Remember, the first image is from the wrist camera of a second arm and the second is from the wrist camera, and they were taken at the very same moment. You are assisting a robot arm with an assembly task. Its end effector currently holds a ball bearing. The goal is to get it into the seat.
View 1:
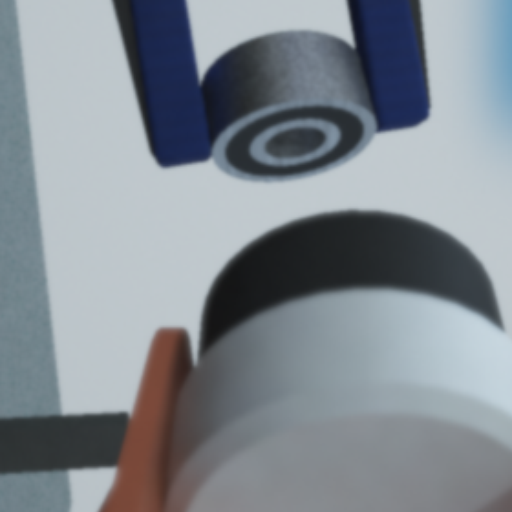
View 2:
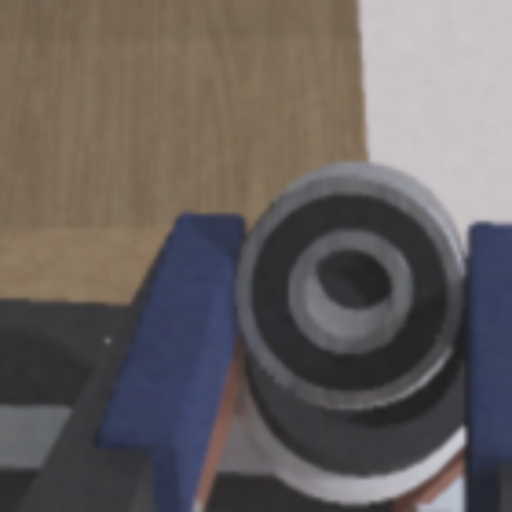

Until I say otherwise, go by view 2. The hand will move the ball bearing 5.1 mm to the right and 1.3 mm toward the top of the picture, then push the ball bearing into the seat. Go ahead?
Not yet. Swing the ball bearing's tail end 9 degrees to the right and 27 degrees toward the top of the picture, pivoting on its leading end. Then make that move, and slide it straight in.
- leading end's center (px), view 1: [295, 143]
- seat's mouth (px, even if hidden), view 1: [351, 327]
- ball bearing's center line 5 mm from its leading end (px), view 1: [288, 108]
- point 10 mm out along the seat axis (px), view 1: [345, 261]
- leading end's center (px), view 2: [357, 269]
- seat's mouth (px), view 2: [374, 333]
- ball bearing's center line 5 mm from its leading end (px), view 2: [353, 280]
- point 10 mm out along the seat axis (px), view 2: [384, 312]
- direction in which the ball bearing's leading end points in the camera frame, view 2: [0.02, -0.04, 1.00]
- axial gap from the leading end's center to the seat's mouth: 31.2 mm
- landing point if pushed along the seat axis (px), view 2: [330, 343]
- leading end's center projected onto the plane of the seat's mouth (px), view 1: [298, 320]
